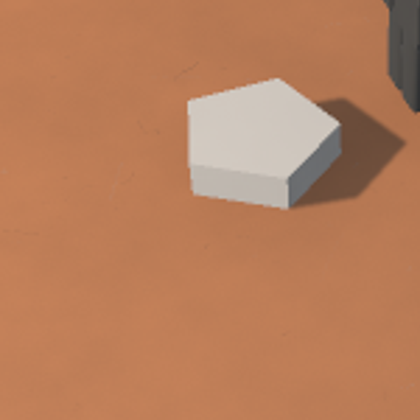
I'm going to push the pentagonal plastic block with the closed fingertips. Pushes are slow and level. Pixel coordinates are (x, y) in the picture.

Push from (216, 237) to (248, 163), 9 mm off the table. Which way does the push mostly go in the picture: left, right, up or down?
up

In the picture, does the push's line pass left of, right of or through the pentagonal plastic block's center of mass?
Through it

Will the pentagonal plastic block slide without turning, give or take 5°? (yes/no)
yes
